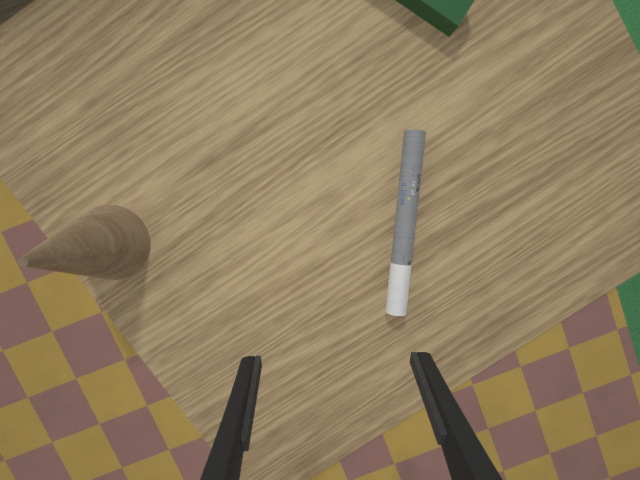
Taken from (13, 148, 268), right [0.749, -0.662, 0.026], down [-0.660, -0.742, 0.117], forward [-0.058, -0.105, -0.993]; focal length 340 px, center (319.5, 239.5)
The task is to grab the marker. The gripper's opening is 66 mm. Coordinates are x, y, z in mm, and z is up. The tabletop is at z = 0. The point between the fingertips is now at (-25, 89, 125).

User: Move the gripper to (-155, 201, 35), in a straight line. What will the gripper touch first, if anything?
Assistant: Nothing

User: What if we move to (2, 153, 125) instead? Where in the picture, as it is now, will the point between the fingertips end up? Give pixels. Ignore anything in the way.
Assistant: (284, 210)

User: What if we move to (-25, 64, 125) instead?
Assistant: (372, 397)
